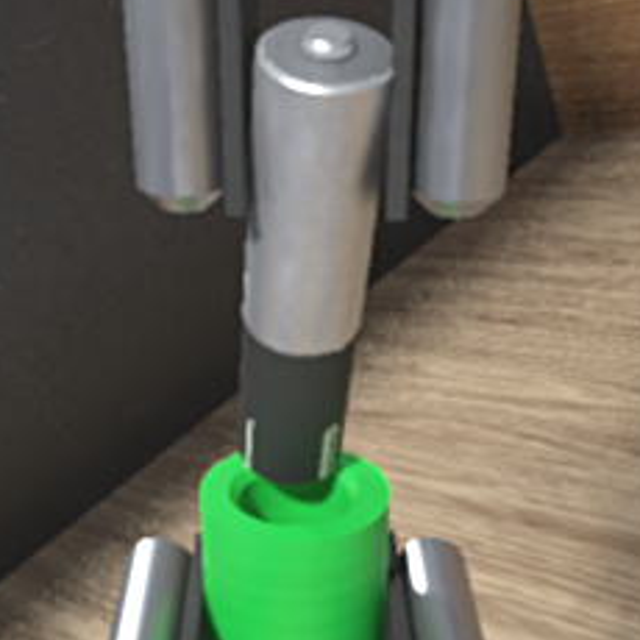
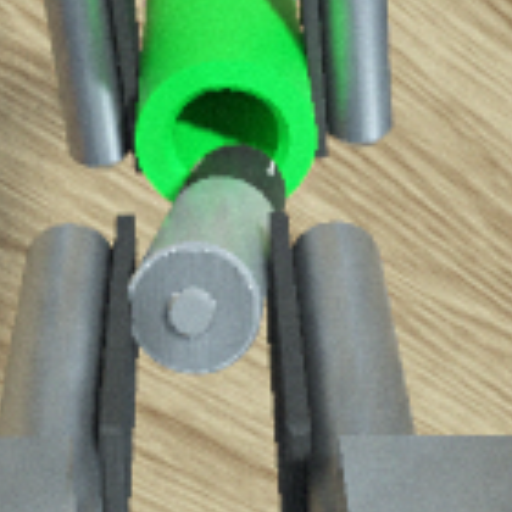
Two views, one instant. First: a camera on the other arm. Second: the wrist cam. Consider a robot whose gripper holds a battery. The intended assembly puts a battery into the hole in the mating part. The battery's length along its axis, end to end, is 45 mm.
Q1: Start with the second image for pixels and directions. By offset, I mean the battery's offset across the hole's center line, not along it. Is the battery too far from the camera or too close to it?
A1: Too far from the camera, by 5.2 mm.
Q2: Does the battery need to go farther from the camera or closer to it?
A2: Closer to the camera, by 5.2 mm.
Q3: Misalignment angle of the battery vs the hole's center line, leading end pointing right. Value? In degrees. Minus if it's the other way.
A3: +5
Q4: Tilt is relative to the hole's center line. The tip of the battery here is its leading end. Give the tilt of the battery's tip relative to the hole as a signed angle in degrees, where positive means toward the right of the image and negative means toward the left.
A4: +5°
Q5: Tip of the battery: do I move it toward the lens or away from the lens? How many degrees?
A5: Toward the lens, 19°
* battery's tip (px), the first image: (289, 448)
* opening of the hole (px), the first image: (295, 489)
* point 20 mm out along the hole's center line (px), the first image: (294, 298)
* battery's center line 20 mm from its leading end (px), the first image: (303, 298)
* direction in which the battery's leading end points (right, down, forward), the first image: [-0.06, 0.67, 0.74]
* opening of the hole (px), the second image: (225, 141)
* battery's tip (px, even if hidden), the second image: (236, 193)
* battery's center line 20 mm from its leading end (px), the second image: (219, 237)
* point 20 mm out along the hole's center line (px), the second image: (230, 244)
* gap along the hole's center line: 1.7 mm
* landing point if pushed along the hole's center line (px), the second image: (235, 185)
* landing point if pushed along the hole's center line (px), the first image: (289, 462)
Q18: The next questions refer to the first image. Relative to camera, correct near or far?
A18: Near
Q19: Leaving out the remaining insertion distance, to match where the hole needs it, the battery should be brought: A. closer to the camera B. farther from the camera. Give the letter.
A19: A
